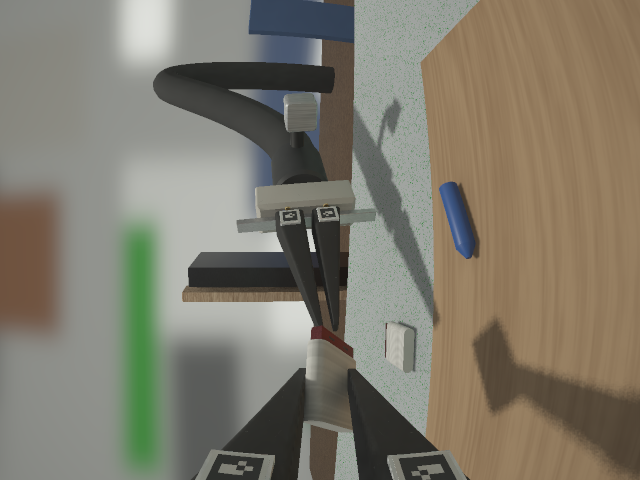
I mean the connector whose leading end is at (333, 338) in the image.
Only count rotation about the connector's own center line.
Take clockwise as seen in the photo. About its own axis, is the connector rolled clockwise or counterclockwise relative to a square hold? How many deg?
31 degrees counterclockwise
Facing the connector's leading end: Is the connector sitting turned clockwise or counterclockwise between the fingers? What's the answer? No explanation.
Clockwise
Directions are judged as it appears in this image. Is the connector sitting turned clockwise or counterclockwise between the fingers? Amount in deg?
31 degrees counterclockwise
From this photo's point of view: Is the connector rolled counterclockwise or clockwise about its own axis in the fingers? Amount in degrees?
31 degrees counterclockwise
